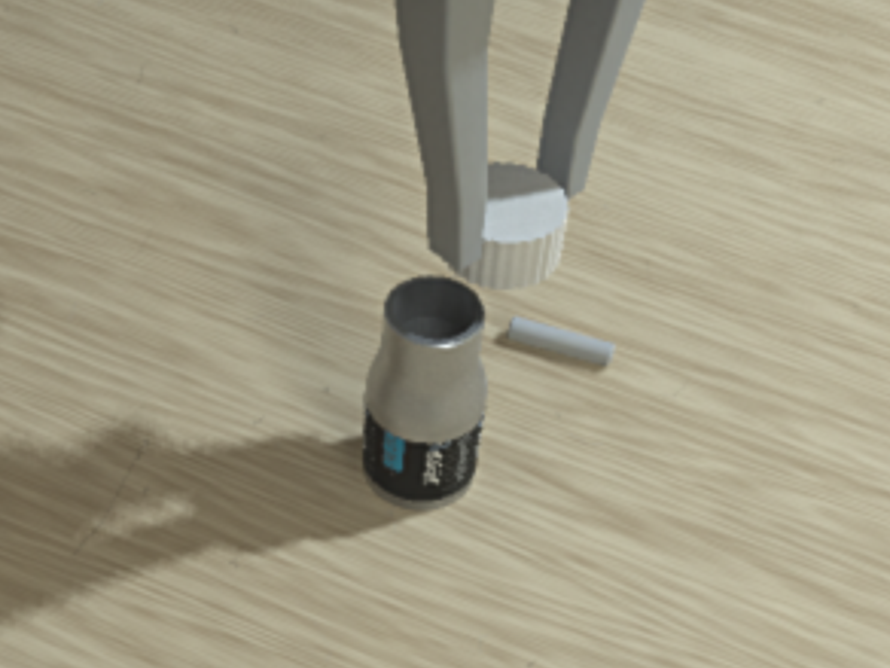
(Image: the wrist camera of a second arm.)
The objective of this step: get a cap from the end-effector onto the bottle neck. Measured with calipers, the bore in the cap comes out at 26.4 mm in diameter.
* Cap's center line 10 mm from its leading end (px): (504, 215)
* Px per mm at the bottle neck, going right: 4.1
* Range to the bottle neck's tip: 33.9 cm
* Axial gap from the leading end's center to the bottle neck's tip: 7.4 mm
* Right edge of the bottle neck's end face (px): (483, 315)
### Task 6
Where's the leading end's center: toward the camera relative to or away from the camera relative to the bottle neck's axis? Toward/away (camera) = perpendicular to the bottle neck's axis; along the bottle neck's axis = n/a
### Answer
Away
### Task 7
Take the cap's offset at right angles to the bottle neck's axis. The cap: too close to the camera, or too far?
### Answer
Too far
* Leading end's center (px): (499, 248)
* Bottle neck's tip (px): (434, 309)
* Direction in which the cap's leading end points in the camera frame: [-0.05, 0.57, 0.82]
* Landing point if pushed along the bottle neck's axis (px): (496, 272)
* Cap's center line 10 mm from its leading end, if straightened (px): (504, 216)
